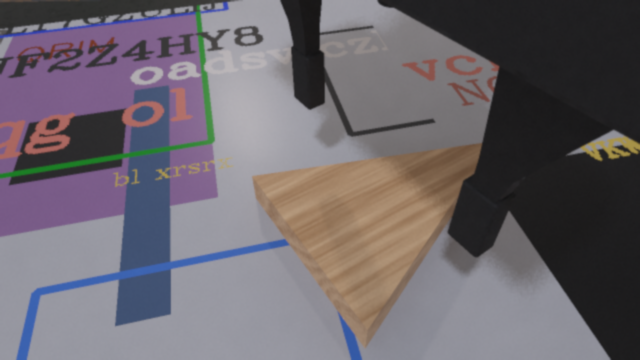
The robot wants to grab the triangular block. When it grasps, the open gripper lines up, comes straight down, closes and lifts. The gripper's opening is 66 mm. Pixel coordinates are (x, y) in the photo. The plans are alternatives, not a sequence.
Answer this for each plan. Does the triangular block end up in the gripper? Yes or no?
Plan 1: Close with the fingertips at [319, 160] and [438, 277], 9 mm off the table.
Yes
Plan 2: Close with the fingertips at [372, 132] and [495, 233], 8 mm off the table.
Yes
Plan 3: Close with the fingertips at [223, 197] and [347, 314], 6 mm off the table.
No
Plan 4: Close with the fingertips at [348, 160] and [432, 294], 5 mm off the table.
Yes
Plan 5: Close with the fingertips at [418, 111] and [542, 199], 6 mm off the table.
Yes
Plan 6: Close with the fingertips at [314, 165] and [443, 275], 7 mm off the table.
Yes
